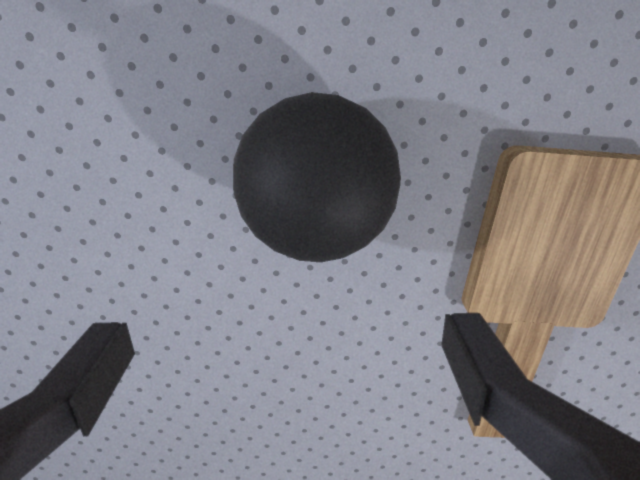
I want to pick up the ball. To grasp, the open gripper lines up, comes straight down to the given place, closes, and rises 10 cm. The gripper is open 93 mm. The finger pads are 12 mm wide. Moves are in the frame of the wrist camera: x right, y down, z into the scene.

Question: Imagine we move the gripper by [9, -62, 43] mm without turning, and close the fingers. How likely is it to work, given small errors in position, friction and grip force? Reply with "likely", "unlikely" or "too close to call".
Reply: too close to call

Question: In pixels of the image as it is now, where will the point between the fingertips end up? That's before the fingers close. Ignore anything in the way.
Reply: [317, 155]
